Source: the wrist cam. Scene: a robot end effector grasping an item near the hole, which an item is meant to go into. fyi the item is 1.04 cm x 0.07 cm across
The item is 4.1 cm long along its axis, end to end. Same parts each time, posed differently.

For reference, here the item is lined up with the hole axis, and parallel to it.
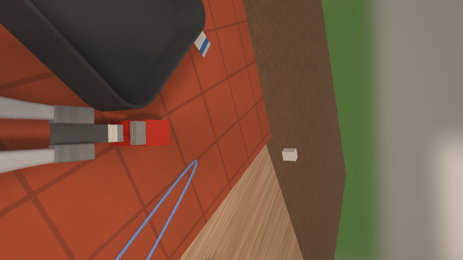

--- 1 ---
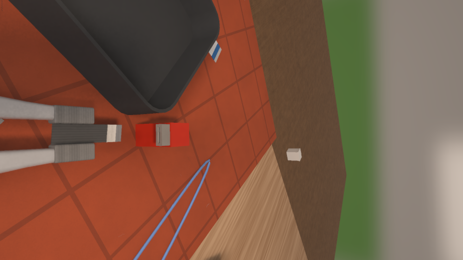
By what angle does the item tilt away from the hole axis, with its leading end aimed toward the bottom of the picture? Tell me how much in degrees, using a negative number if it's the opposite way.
-0.1
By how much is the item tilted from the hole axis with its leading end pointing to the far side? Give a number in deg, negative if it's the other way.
4.2
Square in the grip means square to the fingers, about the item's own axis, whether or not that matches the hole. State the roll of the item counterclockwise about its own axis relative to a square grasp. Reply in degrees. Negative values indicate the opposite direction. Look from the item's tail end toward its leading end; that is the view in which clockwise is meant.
-7.0
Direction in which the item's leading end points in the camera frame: [0.45, 0.00, 0.89]

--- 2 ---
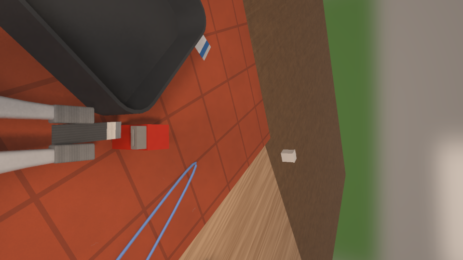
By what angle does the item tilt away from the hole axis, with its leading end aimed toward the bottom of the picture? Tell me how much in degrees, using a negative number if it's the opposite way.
-4.0
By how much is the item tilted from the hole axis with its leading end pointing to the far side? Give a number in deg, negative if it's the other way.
4.6
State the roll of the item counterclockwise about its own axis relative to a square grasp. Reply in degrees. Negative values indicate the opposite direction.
-8.1
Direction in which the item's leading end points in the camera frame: [0.45, -0.07, 0.89]

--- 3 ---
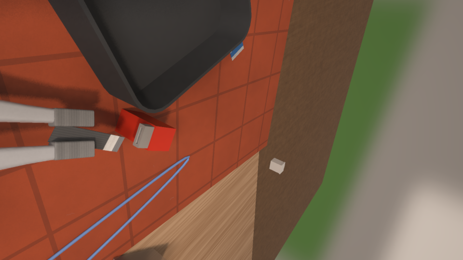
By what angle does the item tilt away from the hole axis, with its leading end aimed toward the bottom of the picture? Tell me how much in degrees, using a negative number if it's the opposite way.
6.2
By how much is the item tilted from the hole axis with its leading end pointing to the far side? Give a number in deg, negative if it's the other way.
1.9
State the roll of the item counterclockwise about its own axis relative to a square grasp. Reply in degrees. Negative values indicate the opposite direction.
-28.8
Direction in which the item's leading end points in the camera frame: [0.45, 0.19, 0.87]

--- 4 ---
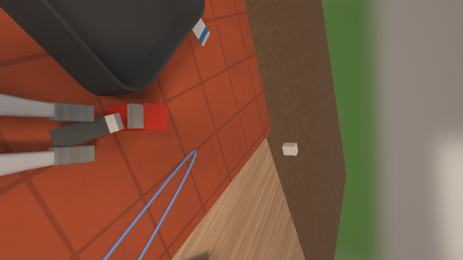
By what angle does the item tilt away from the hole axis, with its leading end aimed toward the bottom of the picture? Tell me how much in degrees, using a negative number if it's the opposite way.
-15.6
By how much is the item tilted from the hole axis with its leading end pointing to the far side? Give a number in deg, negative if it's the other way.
1.3
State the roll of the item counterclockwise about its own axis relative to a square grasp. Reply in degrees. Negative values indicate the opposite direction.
6.4
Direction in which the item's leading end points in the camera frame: [0.49, -0.27, 0.83]

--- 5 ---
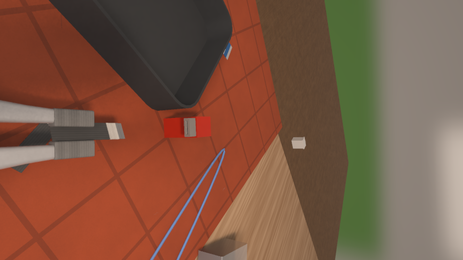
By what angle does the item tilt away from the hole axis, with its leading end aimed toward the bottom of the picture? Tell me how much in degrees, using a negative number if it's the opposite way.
2.4
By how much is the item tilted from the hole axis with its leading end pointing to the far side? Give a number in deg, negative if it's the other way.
0.4
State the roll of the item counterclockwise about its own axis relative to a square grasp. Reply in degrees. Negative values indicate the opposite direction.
22.1
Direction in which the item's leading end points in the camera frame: [0.52, 0.00, 0.86]

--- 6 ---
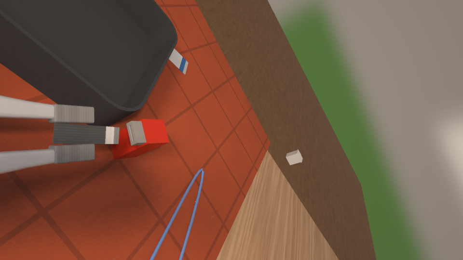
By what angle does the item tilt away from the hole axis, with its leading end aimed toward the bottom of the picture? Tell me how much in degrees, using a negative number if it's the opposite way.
2.8
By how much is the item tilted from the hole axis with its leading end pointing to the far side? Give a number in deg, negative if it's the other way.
8.8
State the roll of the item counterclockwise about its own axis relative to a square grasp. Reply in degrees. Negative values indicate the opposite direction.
-2.5
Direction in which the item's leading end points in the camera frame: [0.37, 0.05, 0.93]

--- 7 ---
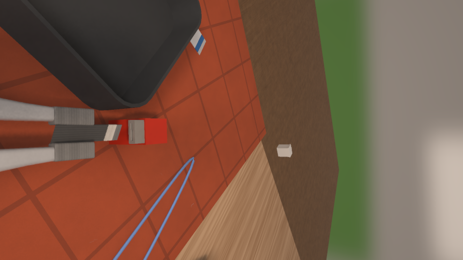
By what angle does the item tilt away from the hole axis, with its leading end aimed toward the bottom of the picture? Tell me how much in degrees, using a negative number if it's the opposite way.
-0.2
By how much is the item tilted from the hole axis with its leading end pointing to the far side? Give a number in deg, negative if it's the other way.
6.5
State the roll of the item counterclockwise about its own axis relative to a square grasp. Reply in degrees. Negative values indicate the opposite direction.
-25.7
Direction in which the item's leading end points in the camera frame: [0.40, -0.02, 0.92]
